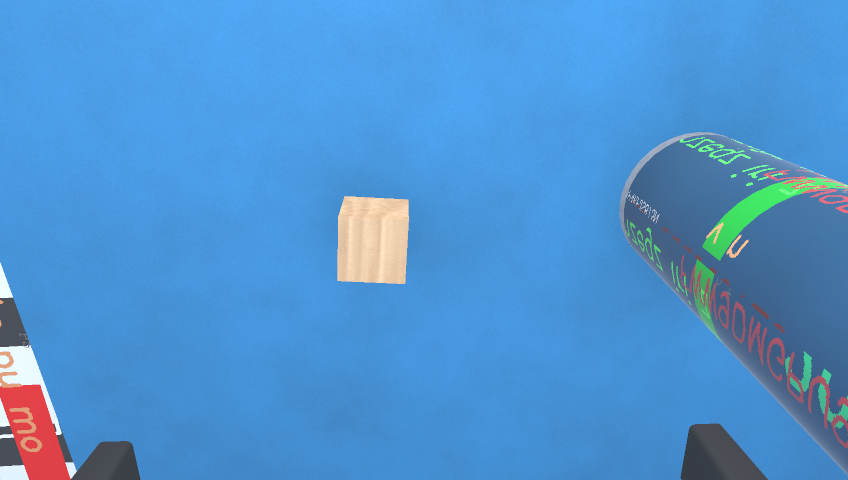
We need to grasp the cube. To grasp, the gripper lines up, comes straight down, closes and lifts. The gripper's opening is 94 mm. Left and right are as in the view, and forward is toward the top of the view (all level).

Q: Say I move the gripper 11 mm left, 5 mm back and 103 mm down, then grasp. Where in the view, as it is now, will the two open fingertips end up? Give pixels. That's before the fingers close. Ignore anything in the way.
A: (234, 261) and (517, 254)

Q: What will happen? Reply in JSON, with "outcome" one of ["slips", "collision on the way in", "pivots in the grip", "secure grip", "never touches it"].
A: {"outcome": "never touches it"}

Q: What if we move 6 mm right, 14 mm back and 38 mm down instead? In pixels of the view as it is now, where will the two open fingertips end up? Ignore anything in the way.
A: (238, 402) and (631, 390)

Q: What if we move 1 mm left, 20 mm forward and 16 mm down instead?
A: (151, 318) and (659, 306)

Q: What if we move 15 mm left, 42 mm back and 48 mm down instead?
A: (180, 468) and (529, 457)

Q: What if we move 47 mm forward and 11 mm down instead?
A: (116, 186) and (699, 175)

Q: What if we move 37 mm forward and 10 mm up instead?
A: (59, 303) and (758, 286)
